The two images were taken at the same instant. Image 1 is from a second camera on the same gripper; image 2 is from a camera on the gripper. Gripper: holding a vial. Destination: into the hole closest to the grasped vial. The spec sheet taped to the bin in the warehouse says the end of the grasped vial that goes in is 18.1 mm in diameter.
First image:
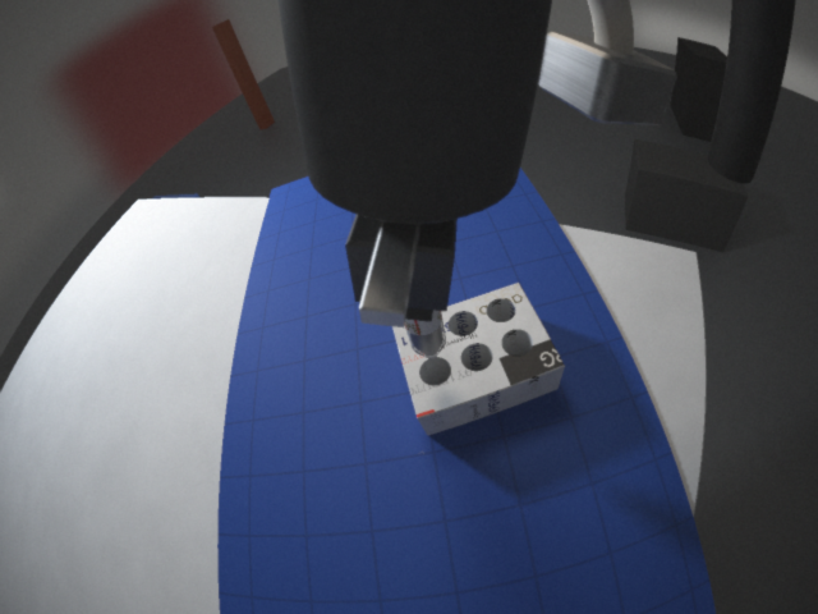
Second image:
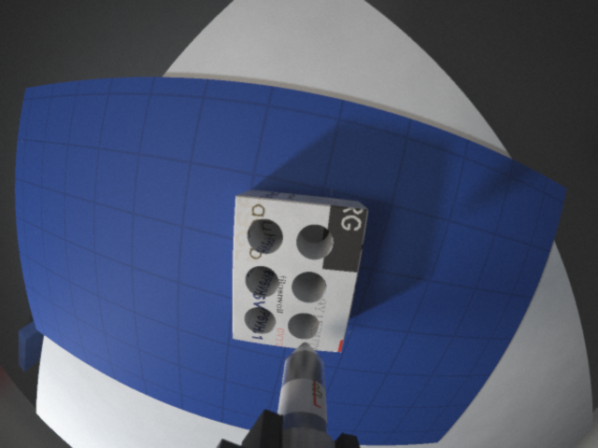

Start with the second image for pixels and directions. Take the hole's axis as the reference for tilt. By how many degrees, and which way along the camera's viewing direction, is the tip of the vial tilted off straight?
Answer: 2° away from the camera

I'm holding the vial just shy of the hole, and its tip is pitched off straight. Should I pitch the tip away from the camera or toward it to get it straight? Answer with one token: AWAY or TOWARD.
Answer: TOWARD

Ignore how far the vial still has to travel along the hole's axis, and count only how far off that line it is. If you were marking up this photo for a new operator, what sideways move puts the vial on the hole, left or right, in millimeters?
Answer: Left, 1.4 mm

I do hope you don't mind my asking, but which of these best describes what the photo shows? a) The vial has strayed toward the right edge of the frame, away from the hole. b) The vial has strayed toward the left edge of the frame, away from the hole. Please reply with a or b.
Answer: a

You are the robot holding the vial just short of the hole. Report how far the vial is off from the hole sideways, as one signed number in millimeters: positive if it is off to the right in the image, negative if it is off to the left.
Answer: +1.4 mm
